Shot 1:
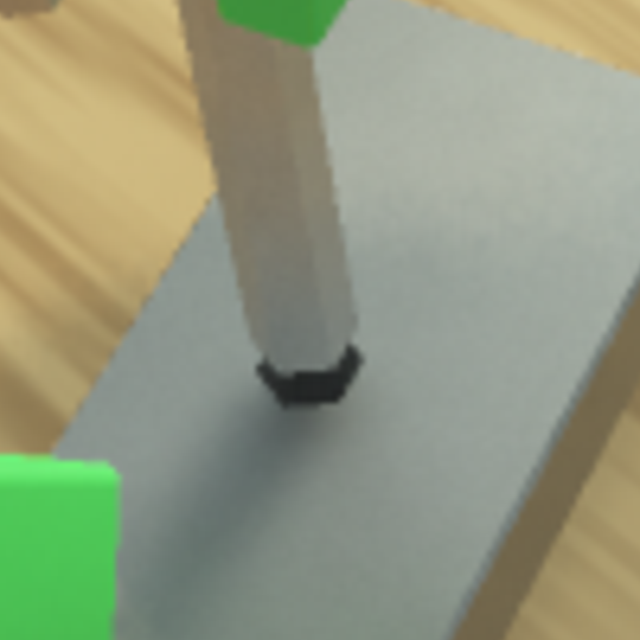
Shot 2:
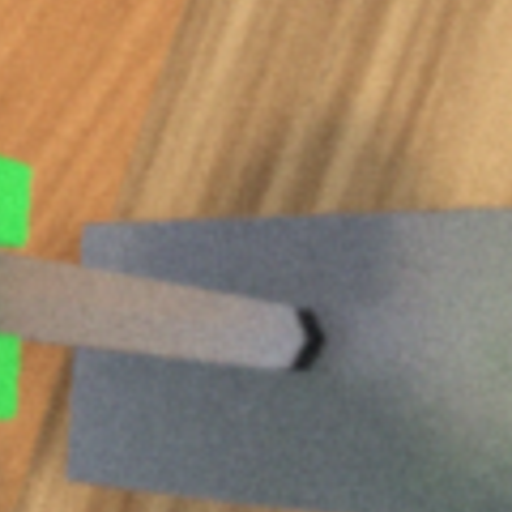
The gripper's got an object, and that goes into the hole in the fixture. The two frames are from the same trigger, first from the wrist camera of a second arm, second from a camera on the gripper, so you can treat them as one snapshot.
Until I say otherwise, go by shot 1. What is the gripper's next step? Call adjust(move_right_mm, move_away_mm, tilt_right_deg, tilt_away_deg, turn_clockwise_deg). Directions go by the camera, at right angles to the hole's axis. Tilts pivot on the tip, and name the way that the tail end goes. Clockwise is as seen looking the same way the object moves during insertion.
adjust(-0.1, 0.0, 0, -1, 0)
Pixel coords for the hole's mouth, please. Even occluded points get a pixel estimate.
[309, 365]
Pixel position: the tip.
[305, 336]
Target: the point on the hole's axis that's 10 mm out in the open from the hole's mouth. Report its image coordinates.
[297, 302]
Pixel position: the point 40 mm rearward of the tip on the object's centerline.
[248, 46]
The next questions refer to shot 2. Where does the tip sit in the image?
[277, 338]
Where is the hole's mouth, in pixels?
[295, 339]
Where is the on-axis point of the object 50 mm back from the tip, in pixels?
[19, 298]
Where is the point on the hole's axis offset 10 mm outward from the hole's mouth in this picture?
[254, 334]
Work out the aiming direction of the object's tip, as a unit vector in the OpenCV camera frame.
[0.58, 0.10, 0.81]
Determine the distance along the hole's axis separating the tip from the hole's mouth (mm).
4.6 mm
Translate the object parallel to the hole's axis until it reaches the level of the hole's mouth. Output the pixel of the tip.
[296, 340]
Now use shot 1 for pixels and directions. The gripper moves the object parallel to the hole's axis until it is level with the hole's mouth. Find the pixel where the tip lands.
[310, 365]
